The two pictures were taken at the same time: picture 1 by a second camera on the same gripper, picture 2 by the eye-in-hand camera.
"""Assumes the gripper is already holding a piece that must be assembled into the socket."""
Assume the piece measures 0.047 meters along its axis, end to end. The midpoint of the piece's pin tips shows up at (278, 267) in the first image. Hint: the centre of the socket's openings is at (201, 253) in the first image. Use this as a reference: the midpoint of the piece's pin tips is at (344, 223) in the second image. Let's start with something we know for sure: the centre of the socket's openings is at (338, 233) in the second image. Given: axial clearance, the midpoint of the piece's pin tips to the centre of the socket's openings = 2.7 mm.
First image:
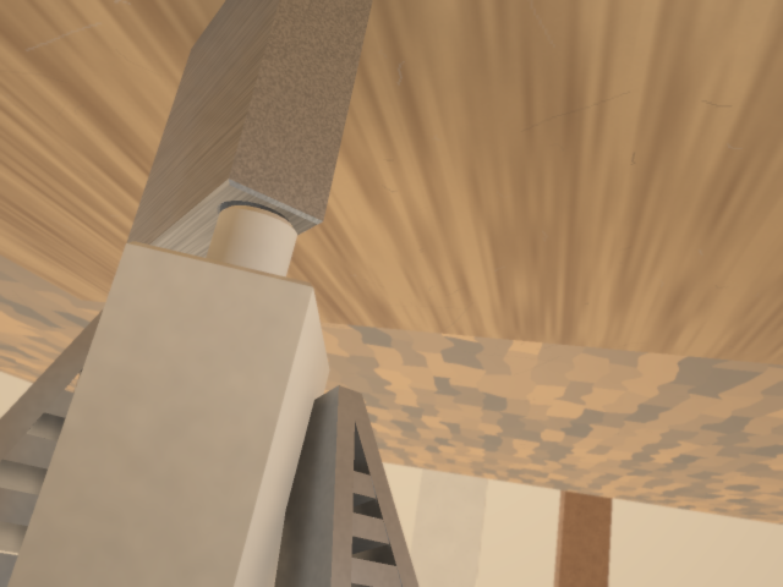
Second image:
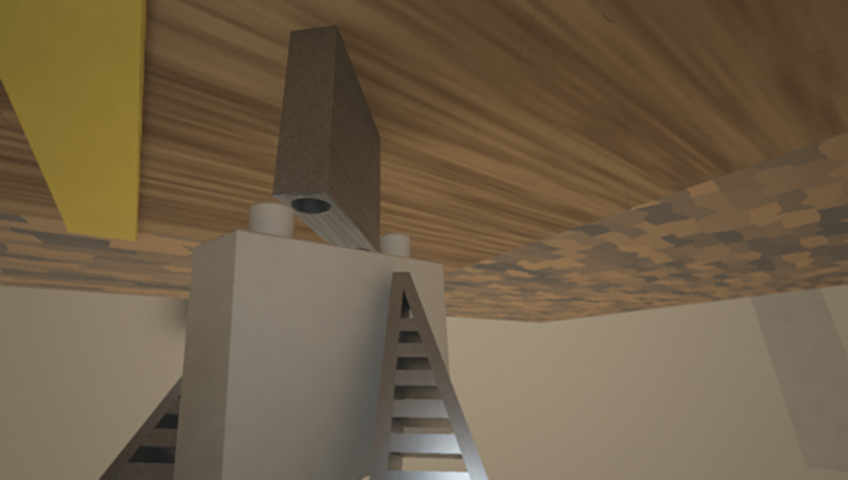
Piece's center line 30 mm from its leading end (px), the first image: (204, 527)
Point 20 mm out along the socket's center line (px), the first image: (158, 404)
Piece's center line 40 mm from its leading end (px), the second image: (345, 424)
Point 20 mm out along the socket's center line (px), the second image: (334, 313)
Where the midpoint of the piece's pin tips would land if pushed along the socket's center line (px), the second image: (344, 212)
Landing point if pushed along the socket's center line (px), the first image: (283, 246)

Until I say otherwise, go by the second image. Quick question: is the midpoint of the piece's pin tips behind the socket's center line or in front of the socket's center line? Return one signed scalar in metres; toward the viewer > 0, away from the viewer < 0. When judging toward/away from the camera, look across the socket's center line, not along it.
0.013

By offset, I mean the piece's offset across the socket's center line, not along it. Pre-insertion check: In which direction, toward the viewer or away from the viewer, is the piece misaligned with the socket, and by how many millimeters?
Toward the viewer, 13 mm

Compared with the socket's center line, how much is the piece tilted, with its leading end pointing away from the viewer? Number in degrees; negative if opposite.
-6

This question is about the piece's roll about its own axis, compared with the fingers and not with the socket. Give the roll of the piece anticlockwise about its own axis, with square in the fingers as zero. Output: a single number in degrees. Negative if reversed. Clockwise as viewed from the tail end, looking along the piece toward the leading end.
31

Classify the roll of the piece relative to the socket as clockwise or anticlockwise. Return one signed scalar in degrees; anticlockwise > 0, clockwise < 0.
31

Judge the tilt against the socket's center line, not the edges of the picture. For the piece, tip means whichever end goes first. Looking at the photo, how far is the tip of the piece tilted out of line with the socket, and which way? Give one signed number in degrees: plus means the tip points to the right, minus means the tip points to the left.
-2°
